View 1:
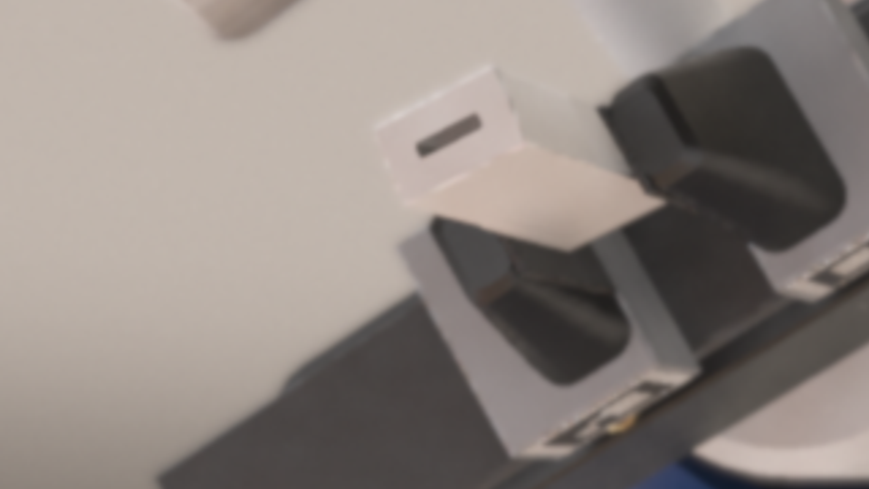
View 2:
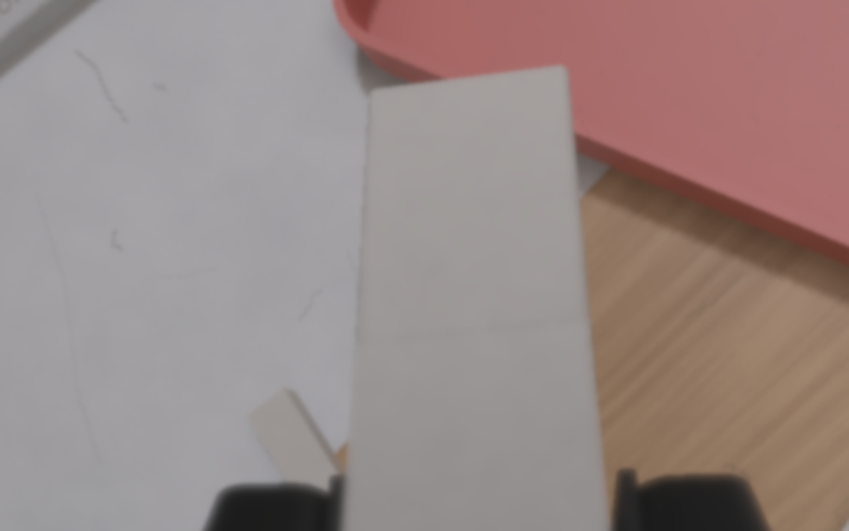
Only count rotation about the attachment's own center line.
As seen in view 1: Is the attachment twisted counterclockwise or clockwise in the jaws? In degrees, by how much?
Clockwise, 7 deg
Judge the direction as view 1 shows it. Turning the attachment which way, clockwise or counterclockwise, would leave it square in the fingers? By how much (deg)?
Counterclockwise, 7 deg
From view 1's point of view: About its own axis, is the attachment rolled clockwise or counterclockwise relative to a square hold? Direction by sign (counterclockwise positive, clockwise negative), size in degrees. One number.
-7
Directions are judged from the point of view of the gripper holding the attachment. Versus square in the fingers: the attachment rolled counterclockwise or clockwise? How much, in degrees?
Counterclockwise, 7 deg
